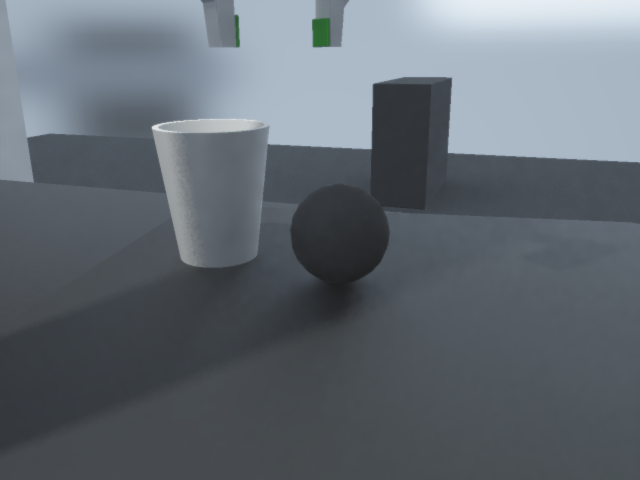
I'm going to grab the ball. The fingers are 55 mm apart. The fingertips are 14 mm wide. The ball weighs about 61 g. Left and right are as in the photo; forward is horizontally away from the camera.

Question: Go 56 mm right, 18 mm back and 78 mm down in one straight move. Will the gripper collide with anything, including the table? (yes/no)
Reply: no
